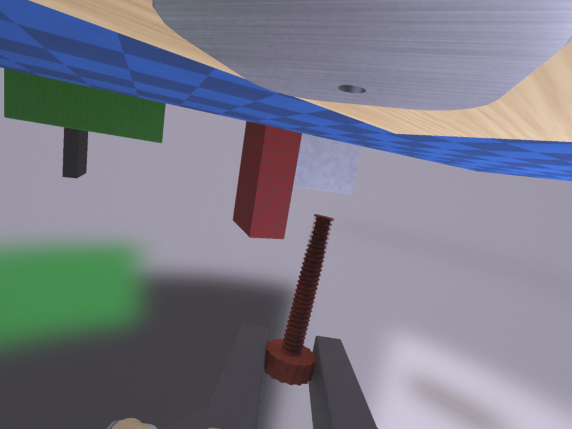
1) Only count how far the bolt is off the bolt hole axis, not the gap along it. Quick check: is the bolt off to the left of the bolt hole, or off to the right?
It's off to the left.

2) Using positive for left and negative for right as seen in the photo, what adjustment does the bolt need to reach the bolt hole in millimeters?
-0.6 mm

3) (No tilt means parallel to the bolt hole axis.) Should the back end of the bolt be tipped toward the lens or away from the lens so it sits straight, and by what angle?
Away from the lens, 11°

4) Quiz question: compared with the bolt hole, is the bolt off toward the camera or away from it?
Toward it

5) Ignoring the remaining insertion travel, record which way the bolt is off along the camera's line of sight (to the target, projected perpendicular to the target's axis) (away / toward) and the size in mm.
Toward, 4.0 mm

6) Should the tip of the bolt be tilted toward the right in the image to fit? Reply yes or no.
no

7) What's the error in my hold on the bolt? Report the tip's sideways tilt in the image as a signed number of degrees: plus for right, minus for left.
3°

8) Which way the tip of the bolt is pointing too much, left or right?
It points too much to the right.
